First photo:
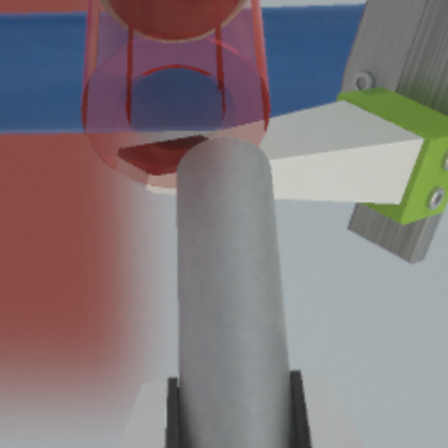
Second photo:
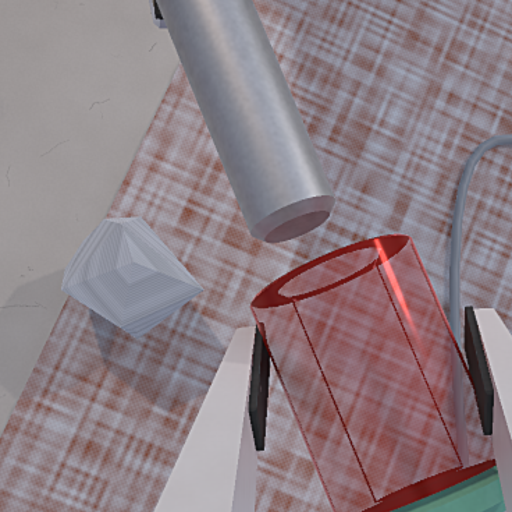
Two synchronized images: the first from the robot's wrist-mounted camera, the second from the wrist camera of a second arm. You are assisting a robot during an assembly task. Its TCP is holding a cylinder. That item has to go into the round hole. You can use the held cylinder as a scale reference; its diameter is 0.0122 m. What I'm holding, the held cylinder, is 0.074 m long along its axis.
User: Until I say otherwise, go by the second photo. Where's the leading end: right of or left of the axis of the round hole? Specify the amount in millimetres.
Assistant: Left, 1.7 mm
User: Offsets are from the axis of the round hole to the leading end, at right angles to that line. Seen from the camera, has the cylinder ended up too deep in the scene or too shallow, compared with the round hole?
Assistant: Too shallow
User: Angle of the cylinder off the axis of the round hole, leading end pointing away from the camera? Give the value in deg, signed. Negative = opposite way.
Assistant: 0
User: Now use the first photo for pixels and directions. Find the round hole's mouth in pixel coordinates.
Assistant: (175, 117)
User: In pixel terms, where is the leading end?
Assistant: (223, 168)
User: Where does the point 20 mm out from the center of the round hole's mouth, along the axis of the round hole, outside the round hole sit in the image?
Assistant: (177, 224)
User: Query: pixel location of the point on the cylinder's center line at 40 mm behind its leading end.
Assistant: (236, 414)
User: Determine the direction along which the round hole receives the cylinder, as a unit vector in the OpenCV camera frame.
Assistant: [0.00, -0.80, 0.60]
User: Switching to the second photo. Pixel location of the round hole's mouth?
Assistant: (330, 272)
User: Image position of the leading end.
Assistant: (297, 227)
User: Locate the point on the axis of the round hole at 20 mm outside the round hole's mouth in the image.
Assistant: (276, 144)
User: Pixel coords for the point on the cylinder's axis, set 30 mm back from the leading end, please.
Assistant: (215, 27)
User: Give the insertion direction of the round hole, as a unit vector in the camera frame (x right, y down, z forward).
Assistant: [0.38, 0.92, -0.10]
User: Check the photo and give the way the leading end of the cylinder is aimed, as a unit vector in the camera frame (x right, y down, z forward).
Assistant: [0.37, 0.92, -0.10]
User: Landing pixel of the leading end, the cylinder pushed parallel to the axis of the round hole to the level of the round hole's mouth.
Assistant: (314, 268)
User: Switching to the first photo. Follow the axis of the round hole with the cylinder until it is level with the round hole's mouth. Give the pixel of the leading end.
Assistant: (222, 138)
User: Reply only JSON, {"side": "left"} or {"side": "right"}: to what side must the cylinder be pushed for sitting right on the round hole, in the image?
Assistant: {"side": "left"}
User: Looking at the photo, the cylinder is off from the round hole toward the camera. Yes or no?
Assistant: No
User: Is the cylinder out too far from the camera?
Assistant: Yes
